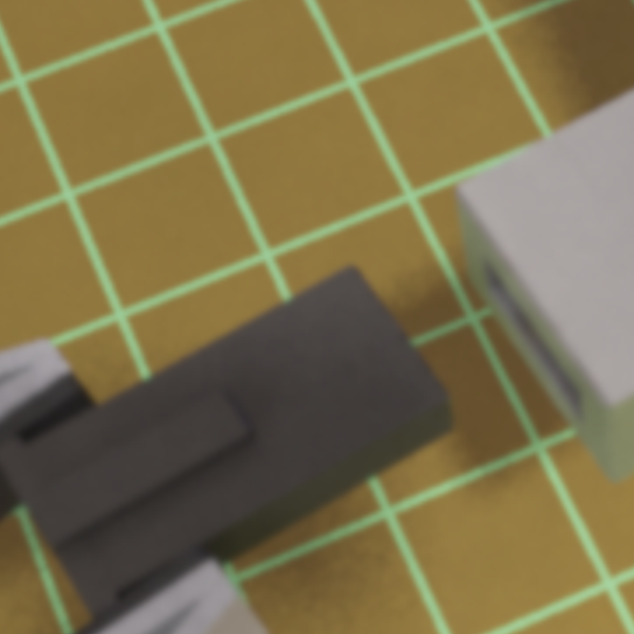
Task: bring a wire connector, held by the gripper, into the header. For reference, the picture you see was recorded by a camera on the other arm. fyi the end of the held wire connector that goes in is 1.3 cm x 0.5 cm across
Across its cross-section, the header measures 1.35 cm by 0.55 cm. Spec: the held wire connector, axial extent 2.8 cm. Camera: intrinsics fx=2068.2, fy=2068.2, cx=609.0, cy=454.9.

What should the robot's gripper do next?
Tilt the wire connector's rear end 2 deg farther from the camera, pivoting on its tip. Move the wire connector 4 mm down in the image and 1 mm farther from the camera. Then guide it straight in.
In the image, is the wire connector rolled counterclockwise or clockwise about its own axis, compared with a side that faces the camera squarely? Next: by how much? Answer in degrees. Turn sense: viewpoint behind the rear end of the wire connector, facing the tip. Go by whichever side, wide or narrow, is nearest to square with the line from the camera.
28 deg counterclockwise
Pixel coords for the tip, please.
(405, 345)
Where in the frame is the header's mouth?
(532, 339)
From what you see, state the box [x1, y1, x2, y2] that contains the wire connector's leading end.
[354, 261, 456, 429]
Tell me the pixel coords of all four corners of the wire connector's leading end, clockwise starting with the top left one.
(354, 261), (452, 396), (456, 429), (362, 297)
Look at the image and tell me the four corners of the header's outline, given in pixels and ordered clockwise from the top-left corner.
(482, 252), (580, 392), (583, 426), (488, 289)
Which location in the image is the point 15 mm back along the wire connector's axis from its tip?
(220, 451)
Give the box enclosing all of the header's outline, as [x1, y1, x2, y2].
[482, 252, 583, 426]
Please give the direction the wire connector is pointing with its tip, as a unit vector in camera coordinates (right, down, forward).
[0.83, -0.50, 0.25]
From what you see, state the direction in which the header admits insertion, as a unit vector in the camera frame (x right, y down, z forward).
[0.85, -0.49, 0.21]
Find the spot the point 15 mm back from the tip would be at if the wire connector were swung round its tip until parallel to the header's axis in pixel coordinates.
(217, 448)
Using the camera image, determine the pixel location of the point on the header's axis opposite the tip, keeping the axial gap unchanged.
(431, 395)
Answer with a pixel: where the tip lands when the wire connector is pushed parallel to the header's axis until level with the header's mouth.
(508, 288)
